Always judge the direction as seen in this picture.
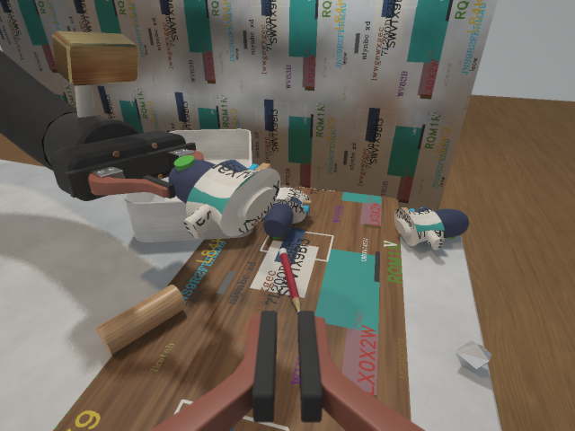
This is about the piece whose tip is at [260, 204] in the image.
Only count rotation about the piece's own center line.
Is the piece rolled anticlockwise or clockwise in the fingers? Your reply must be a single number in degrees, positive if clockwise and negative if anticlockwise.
-17
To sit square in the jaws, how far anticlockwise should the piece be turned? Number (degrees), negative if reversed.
-17
